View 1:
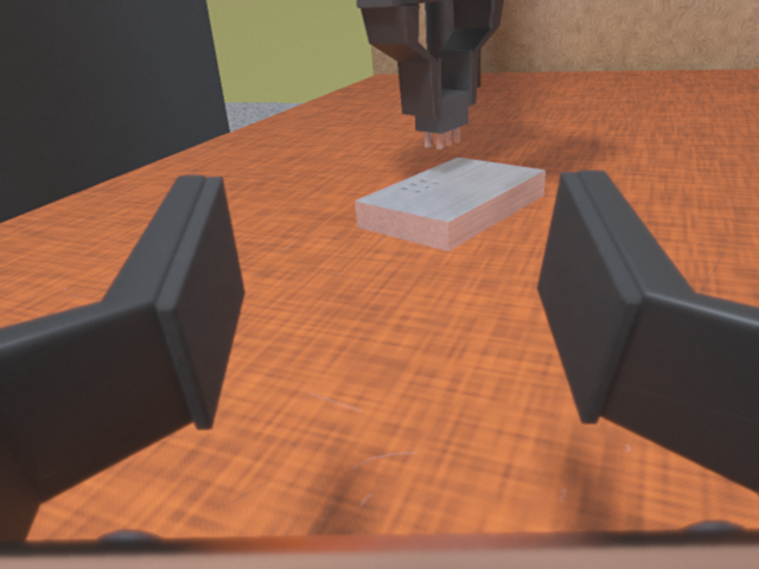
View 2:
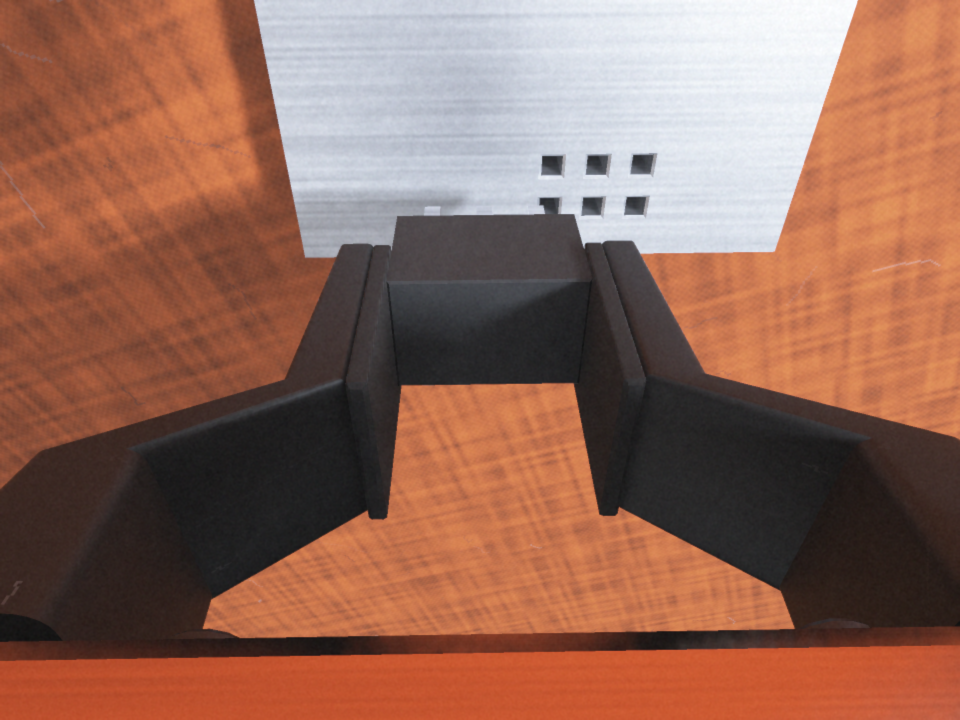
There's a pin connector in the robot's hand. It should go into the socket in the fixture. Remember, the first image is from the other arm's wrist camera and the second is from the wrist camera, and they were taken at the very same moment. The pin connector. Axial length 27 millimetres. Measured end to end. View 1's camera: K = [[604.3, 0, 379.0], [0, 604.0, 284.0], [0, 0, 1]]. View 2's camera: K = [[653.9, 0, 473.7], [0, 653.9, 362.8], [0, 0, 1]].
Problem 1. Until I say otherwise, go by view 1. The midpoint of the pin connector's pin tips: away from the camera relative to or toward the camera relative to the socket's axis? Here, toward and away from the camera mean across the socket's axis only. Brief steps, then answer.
View 1: leading end at (442, 144), socket at (420, 185)
View 2: leading end at (483, 235), socket at (594, 187)
Let g be the gap along the axis, d the offset away from view 1's camera, and s the offset to the right in view 1
s ≈ 12.5 mm
In view 1 it looks 21.3 mm out along the axis: 0.95 g + 0.3 d - 0.01 s = 21.3
In view 2 it looks -18.7 mm across the axis (right is positive): -0.97 d - 0.24 s = -18.7
Solving: g = 17.4 mm, d = 16.2 mm
=> away

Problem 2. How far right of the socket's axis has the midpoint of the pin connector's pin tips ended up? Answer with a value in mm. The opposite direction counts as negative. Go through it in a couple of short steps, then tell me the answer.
Leading end at (442, 144), socket at (420, 185)
Gap along the axis ≈ 17.3 mm
Pushed straight in, it lands at (443, 175)
Its miss has a component of 23.0 px right
Scale that way ≈ 1.84 px/mm
Offset = 23.0 / 1.84 = 12.5 mm
=> 12.5
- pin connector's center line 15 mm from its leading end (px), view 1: (441, 116)
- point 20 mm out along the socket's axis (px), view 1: (418, 148)
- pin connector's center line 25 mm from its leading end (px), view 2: (488, 329)
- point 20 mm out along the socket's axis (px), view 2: (614, 243)
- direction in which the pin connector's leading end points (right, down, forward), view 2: [-0.01, -0.64, 0.77]
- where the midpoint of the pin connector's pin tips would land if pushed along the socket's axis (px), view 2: (481, 188)
